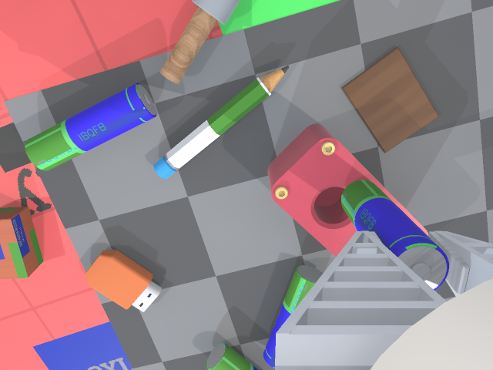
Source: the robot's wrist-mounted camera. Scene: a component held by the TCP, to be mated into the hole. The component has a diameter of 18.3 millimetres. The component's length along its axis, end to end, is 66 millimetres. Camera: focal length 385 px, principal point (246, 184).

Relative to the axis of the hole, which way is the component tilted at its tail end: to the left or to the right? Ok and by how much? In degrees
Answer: 1 deg left

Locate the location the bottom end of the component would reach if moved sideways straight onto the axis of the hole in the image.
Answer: (336, 209)

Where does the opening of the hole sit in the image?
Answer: (335, 207)

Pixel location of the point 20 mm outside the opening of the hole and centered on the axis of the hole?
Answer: (345, 225)

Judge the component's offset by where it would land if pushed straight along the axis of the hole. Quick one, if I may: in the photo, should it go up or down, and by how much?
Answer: Down, 5.6 mm

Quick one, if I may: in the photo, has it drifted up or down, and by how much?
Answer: Up, 5.6 mm

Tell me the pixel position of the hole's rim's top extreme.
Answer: (336, 188)

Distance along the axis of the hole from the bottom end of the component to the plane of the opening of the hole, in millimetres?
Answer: 2.9 mm

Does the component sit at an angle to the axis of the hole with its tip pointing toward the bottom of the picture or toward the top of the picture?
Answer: Down

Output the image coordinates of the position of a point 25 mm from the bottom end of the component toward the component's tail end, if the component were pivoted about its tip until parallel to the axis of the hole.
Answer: (378, 221)

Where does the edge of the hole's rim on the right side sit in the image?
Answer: (355, 207)

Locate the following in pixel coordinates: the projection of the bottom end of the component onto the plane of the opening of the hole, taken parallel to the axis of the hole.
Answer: (358, 196)

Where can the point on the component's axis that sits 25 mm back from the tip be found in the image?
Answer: (377, 219)

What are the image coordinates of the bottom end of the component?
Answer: (360, 198)
